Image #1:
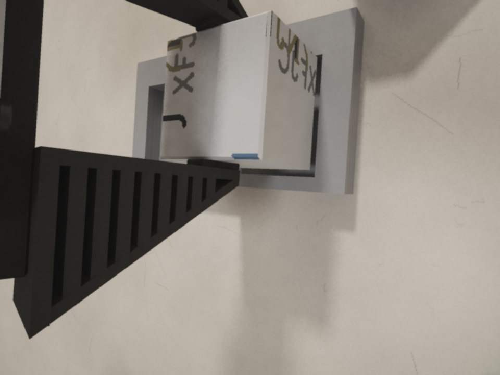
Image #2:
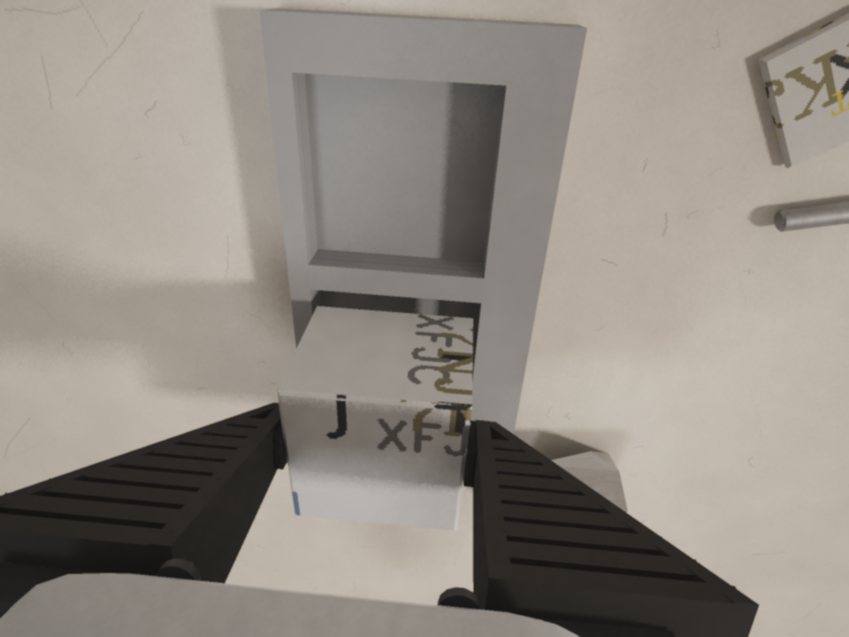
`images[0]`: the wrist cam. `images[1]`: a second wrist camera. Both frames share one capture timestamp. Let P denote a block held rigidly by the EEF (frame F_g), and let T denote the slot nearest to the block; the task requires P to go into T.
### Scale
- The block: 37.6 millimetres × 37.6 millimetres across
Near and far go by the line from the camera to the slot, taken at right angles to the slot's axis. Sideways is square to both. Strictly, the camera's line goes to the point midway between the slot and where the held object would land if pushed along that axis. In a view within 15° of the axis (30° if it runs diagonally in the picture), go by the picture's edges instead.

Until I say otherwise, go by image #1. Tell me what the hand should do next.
It's lined up and straight, so slide it straight in.
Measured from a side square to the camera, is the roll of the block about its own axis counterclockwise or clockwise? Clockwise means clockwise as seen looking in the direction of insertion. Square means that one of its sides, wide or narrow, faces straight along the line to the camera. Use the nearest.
Counterclockwise
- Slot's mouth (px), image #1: (265,119)
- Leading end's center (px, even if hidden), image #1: (266,117)
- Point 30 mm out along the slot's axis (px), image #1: (213,98)
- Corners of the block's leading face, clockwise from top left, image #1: (230,75), (315,60), (308,167), (224,165)
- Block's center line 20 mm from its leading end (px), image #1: (233,103)
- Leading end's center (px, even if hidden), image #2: (394,371)
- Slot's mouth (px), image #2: (394,364)
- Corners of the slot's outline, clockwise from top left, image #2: (310,289), (481,303), (466,430), (321,416)
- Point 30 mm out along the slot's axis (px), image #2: (375,449)
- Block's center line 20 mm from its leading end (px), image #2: (382,426)
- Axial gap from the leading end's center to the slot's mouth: 1.6 mm
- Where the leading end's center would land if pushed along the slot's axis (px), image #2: (395,368)
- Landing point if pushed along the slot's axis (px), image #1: (268,118)
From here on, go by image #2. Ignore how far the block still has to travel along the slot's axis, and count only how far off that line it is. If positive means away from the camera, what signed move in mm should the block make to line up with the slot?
-1.0 mm
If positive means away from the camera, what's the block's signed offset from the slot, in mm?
+1.0 mm
